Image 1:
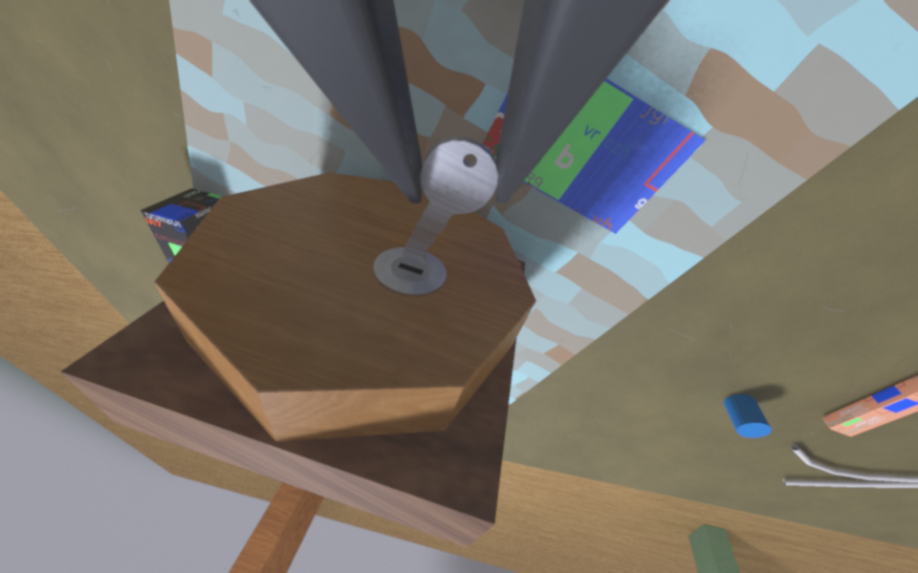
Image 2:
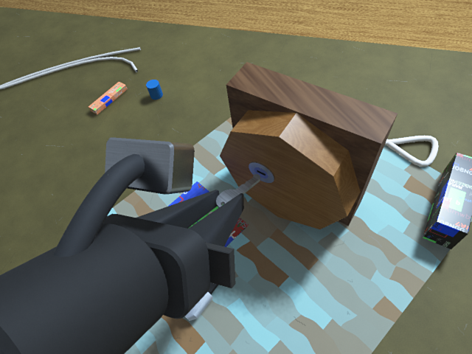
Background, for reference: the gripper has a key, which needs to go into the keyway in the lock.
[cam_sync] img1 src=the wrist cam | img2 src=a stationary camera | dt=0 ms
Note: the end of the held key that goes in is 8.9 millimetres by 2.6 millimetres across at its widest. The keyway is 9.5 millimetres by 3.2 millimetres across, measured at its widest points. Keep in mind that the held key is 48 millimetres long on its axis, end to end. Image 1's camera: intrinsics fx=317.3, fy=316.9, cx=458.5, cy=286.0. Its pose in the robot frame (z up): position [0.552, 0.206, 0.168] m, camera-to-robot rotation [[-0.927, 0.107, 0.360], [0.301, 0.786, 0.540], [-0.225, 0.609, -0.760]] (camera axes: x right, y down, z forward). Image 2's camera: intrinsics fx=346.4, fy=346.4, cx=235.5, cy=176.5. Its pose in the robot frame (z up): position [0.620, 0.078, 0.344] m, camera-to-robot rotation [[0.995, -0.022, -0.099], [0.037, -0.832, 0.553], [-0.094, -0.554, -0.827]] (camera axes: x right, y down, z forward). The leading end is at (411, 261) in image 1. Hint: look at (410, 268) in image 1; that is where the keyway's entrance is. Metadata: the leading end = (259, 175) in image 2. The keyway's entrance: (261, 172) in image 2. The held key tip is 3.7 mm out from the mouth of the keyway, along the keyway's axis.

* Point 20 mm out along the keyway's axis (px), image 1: (418, 223)
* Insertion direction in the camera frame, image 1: [-0.22, 0.73, 0.65]
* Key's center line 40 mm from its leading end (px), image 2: (226, 202)
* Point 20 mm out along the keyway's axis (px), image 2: (249, 188)
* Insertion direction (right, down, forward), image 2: [0.54, -0.72, 0.42]
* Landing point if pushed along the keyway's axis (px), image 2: (261, 172)
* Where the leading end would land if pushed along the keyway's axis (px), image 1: (410, 269)

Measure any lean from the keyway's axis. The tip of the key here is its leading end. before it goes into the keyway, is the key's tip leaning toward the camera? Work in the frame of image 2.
yes

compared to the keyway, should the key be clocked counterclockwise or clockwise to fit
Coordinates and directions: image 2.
clockwise

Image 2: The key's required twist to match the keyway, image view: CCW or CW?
CW

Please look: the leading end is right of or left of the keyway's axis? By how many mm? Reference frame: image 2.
0.0 mm
